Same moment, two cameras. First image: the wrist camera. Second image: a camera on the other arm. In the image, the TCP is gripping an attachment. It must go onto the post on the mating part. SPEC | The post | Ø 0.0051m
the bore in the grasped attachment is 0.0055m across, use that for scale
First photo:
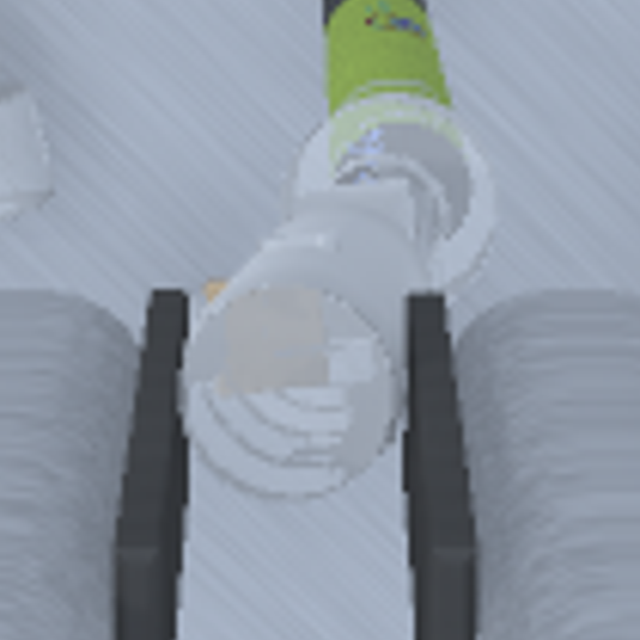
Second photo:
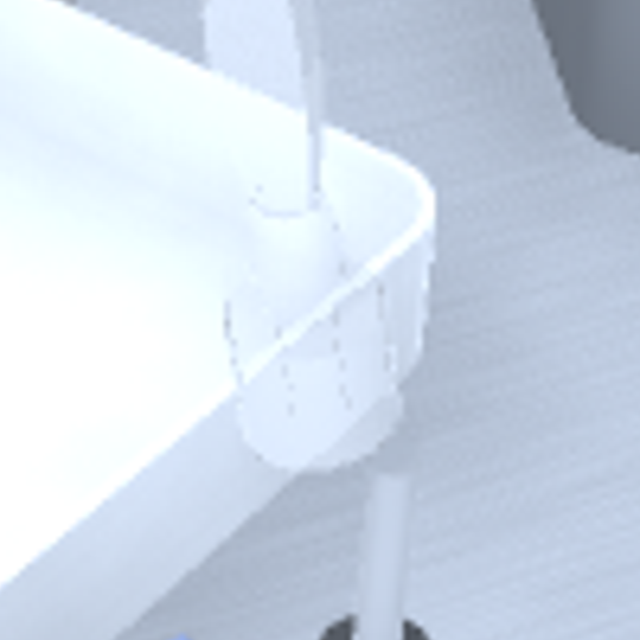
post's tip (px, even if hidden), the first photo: (414, 274)
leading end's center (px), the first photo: (396, 194)
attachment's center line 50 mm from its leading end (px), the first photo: (355, 268)
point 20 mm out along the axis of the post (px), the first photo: (426, 351)
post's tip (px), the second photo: (396, 459)
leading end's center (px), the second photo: (321, 416)
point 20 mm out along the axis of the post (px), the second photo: (412, 302)
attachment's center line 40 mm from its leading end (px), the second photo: (270, 91)
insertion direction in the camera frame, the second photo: [-0.12, 0.85, 0.51]
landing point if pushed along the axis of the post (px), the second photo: (318, 449)
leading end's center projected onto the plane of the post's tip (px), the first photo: (394, 181)
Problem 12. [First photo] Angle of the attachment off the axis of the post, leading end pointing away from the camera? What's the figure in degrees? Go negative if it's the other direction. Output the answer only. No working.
+10
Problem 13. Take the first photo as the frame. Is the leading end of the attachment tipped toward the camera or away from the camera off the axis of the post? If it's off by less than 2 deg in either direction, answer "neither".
away
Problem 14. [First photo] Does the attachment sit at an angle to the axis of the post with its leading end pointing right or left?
right
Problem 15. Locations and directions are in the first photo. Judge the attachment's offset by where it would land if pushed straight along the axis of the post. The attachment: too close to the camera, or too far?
Too close
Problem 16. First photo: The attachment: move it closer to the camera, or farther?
Farther
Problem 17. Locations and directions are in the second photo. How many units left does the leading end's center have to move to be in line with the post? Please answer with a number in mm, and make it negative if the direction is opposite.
-8
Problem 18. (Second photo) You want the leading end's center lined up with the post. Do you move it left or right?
right
